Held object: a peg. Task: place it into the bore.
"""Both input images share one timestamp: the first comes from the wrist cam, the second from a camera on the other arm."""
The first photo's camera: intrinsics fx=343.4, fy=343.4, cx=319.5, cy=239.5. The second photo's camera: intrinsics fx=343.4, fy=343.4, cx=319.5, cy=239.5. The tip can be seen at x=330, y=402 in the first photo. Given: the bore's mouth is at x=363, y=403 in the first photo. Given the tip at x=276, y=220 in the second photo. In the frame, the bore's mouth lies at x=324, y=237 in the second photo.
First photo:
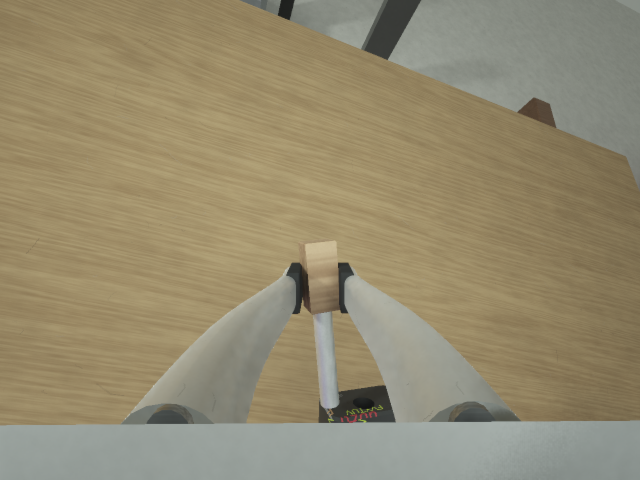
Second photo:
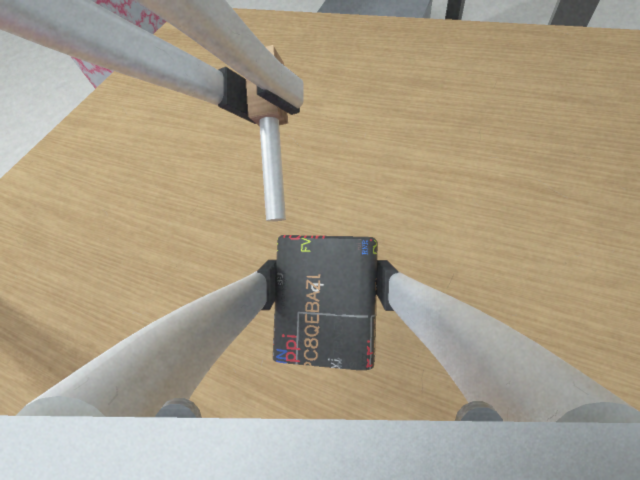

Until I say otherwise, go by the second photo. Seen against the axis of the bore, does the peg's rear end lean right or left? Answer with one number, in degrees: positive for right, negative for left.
-6
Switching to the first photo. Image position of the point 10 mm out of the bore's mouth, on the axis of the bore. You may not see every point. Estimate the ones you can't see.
x=364, y=384
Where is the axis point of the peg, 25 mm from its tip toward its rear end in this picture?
x=325, y=353
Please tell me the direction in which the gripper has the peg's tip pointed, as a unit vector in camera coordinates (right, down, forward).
[0.08, 0.99, 0.10]
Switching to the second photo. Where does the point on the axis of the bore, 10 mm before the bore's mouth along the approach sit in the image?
x=324, y=216
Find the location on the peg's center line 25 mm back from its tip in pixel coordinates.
x=272, y=167
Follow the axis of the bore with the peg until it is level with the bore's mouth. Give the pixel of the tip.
x=275, y=235
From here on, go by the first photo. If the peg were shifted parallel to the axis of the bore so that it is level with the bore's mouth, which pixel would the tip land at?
x=329, y=416
